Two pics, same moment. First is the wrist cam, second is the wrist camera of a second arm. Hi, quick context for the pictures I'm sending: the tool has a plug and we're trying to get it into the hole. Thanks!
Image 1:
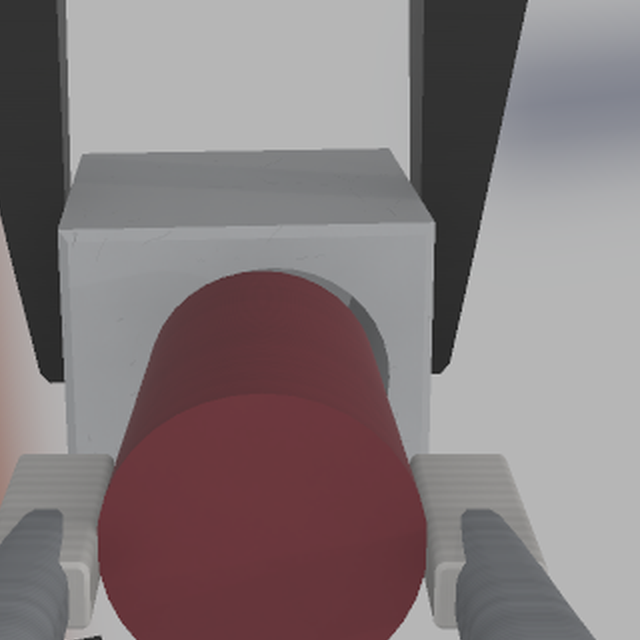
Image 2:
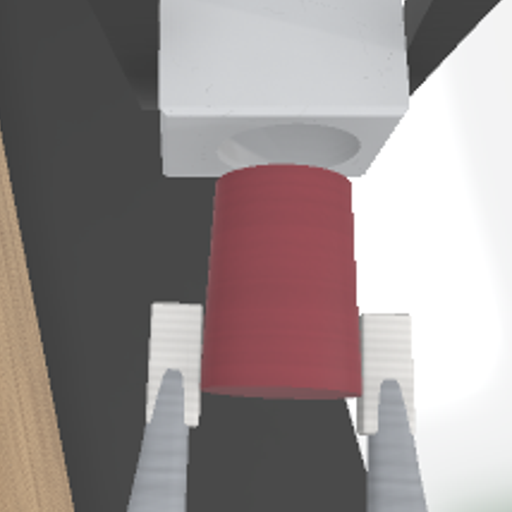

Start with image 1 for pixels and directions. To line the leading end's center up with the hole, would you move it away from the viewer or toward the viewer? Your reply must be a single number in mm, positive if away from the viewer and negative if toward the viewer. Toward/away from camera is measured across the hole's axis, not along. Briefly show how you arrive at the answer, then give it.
Image 1: leading end at (262, 378), hole at (273, 379)
Image 2: leading end at (283, 186), hole at (288, 150)
Let g be the gap along the axis, d the offset away from image 1's camera, and s the offset to the right in image 1
s ≈ -1.4 mm
In image 1 it looks -0.4 mm out along the axis: 0.38 g + 0.93 d + 0.01 s = -0.4
In image 2 it looks 7.8 mm out along the axis: 0.94 g + 0.35 d = 7.8
Solving: g = 10.0 mm, d = -4.5 mm
So: 4.5

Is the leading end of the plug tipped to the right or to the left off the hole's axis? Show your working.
Leading end at (262, 378)
30 mm back along its center line: (262, 480)
If it were straight, that would be at (275, 479)
The difference has a component of 13.5 px to the left
At about 8.96 px/mm, that's 13.5 / 8.96 = 1.5 mm
Its rear end leans asin(1.5 / 30) = 3° that way, so its leading end points to the right
So: Right

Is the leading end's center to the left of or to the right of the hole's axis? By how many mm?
Left, 1.4 mm
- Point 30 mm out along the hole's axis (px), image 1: (287, 474)
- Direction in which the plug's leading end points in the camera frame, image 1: [0.00, -0.27, 0.96]
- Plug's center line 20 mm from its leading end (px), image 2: (281, 274)
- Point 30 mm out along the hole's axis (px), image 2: (293, 279)
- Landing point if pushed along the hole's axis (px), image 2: (281, 144)
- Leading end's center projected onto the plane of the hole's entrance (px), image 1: (258, 351)

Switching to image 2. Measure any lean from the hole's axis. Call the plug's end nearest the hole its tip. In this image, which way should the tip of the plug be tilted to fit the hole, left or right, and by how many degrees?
Left, 3 degrees

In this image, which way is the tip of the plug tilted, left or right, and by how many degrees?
Right, 3 degrees
